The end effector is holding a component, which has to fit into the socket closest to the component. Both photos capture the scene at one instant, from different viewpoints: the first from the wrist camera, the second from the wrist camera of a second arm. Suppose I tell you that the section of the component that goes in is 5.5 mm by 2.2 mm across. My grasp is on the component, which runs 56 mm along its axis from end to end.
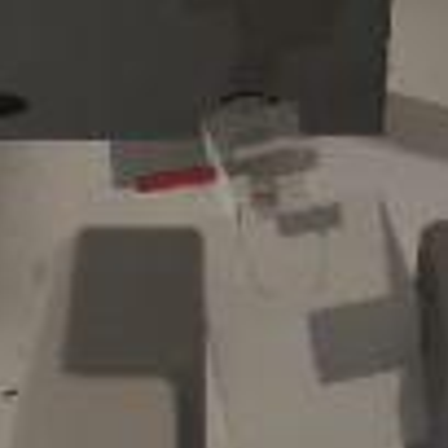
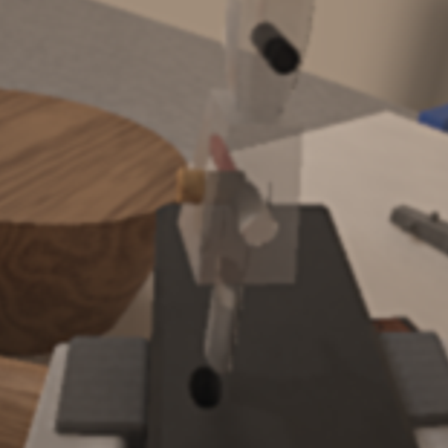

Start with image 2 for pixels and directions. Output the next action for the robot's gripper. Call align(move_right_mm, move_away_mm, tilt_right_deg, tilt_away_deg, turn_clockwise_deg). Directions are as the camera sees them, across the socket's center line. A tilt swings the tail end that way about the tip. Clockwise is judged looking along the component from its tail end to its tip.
align(-1.0, -0.9, -5, 2, 9)
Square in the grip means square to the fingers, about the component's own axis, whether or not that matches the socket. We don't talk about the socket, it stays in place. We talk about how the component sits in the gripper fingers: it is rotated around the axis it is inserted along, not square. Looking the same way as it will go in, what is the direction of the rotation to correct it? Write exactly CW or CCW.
CW
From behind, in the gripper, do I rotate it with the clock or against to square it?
with
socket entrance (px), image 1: [247, 103]
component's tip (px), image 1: [242, 106]
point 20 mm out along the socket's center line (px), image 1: [260, 192]
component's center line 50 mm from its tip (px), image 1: [313, 346]
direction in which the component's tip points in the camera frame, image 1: [-0.04, -0.24, 0.97]
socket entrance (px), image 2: [205, 386]
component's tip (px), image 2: [217, 356]
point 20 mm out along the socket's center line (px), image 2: [210, 188]
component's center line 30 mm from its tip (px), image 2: [264, 33]
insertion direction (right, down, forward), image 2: [0.00, 0.93, 0.37]
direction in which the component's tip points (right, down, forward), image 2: [-0.09, 0.91, 0.41]
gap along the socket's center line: 3 mm
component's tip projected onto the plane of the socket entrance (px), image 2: [216, 381]
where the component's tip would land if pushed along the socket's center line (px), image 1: [241, 95]
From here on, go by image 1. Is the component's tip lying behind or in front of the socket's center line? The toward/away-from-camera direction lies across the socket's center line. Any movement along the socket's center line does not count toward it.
in front
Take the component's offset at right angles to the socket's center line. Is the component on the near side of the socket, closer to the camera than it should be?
Yes
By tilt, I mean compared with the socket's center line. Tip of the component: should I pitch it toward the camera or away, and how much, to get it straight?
Toward, 5°
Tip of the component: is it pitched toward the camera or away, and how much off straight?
Away, 5°
